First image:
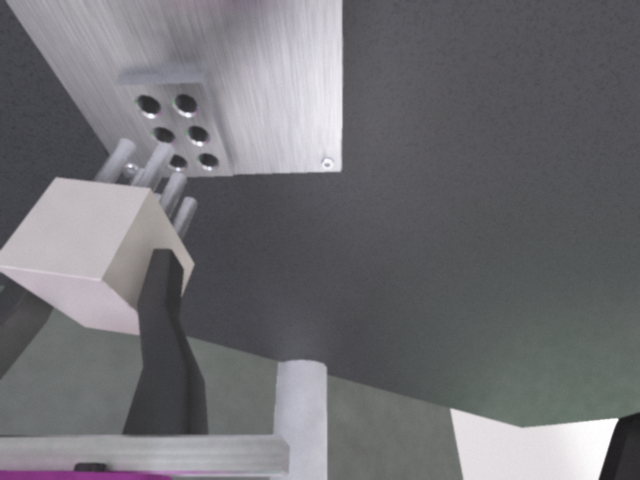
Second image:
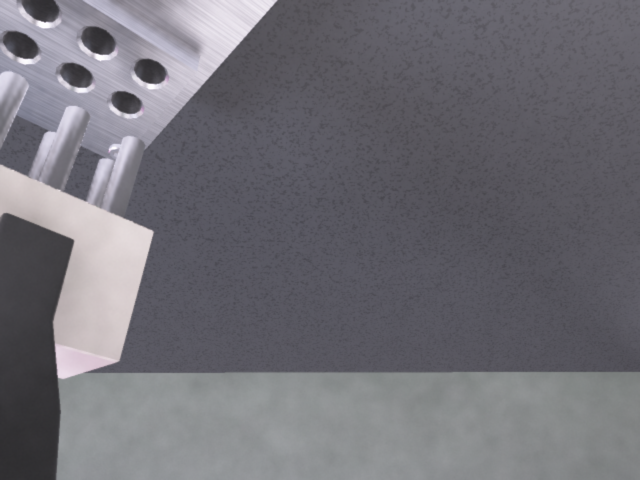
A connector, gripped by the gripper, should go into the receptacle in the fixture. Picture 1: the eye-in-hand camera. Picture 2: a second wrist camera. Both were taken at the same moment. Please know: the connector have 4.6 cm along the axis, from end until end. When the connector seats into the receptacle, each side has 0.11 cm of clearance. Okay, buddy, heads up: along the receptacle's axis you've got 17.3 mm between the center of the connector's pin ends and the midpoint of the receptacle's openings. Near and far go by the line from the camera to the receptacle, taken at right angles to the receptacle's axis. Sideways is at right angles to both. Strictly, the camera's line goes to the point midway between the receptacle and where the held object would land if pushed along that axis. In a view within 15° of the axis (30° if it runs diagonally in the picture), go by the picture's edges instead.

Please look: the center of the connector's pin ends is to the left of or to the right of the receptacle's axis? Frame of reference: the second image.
Right
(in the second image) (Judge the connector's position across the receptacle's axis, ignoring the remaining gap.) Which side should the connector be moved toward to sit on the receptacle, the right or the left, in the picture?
left
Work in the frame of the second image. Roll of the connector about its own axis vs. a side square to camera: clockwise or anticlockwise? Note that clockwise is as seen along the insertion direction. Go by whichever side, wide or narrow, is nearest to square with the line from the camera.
Clockwise
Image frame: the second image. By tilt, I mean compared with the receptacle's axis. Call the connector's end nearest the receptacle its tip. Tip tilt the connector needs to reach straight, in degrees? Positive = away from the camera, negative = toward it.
+8°
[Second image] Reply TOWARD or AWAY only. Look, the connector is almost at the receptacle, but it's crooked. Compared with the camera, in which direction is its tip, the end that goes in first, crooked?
TOWARD
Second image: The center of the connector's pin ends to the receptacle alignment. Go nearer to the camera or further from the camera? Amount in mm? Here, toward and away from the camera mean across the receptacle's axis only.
Nearer, 2.8 mm
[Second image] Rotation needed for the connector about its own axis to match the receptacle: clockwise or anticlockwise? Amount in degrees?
Anticlockwise, 2°
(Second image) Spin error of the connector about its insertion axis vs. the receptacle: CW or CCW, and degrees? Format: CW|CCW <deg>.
CW 2
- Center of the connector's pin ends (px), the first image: [162, 175]
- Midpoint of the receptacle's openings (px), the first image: [180, 136]
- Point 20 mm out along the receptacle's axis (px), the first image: [166, 178]
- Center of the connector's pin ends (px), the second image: [66, 126]
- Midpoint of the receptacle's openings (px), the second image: [86, 61]
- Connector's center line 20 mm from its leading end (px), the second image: [34, 210]
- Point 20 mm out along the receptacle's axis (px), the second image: [61, 125]
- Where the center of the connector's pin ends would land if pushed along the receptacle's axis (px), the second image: [87, 71]
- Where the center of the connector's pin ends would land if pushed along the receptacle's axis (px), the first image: [174, 139]
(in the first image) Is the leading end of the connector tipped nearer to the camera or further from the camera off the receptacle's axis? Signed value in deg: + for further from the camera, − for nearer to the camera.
-5
